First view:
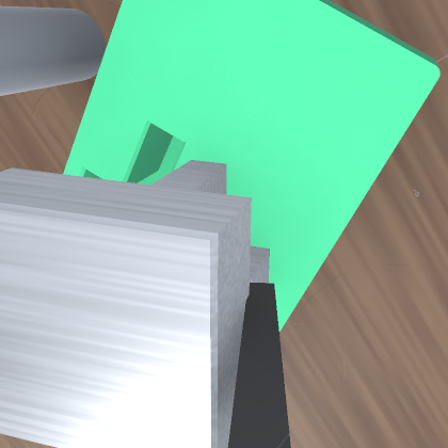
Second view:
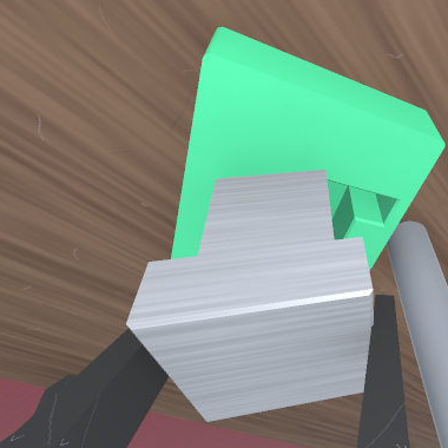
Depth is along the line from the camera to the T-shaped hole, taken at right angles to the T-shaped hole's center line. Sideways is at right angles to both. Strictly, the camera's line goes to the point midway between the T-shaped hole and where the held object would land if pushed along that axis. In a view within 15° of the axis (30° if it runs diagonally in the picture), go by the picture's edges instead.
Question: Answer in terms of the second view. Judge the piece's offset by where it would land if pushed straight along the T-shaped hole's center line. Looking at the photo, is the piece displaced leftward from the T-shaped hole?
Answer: Yes
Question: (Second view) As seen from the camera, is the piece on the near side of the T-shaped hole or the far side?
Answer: near
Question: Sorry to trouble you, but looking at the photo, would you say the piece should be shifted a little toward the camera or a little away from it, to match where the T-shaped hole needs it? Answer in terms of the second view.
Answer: away
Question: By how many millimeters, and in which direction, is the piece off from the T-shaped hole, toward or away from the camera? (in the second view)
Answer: 7 mm toward the camera
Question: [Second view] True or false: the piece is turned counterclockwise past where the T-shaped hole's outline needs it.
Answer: True
